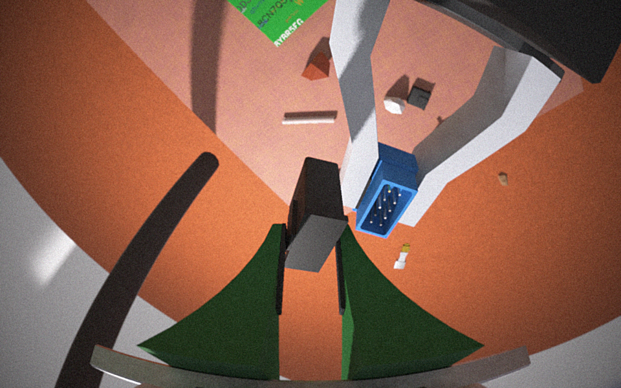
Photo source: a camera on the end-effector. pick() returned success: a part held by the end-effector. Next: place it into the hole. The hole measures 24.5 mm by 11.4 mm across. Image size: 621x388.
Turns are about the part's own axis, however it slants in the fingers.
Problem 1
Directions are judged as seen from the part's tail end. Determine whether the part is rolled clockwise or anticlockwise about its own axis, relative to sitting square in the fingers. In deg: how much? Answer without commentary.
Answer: Clockwise, 15.8°
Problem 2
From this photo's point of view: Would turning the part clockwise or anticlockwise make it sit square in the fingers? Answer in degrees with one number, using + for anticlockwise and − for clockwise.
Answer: 15.8
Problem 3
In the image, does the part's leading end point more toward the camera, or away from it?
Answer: Away
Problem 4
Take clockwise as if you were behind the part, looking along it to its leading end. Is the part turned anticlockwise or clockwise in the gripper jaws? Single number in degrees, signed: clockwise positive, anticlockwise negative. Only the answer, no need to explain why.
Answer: 15.8
